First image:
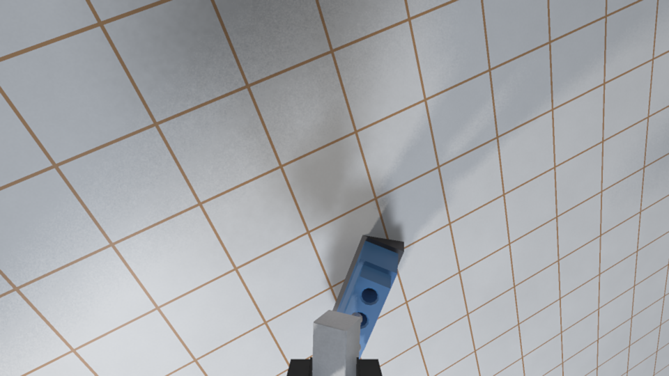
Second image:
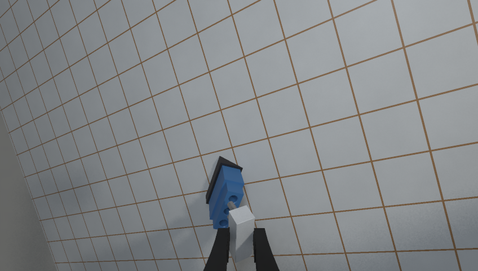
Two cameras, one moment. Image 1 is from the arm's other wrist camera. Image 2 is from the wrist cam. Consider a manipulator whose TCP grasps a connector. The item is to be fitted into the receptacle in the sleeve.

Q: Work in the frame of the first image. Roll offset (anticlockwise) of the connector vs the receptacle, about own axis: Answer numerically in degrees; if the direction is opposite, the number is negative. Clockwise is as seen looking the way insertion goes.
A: 19

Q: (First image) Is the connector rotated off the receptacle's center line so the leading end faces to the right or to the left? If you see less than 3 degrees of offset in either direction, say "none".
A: Right

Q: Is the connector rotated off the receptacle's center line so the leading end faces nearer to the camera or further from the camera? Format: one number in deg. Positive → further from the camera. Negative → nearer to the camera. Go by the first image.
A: 2

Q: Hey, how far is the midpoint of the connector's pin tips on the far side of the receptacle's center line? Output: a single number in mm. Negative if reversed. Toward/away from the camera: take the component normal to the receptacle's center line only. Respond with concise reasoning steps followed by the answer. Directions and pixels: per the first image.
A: The first image: leading end at (355, 346), receptacle at (359, 320)
The second image: leading end at (230, 216), receptacle at (228, 211)
Let g be the gap along the axis, d the offset away from the first image's camera, and s the offset to the right in the first image
s ≈ 0.7 mm
In the first image it looks 10.2 mm out along the axis: 0.5 g + 0.86 d = 10.2
In the second image it looks 3.2 mm out along the axis: 0.64 g - 0.74 d - 0.2 s = 3.2
Solving: g = 11.3 mm, d = 5.3 mm
Answer: 5.3
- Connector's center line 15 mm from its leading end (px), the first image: (339, 364)
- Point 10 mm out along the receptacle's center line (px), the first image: (356, 333)
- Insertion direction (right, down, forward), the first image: [0.16, -0.22, 0.96]
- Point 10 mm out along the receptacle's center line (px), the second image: (229, 220)
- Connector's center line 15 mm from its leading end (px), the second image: (238, 231)
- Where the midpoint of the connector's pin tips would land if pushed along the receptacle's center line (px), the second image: (228, 206)
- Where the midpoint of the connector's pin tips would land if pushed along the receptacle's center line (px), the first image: (358, 331)

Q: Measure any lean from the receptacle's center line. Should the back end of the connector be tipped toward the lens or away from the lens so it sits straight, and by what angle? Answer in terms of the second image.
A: Toward the lens, 7°

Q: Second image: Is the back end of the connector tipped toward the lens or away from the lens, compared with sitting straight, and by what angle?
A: Away from the lens, 7°
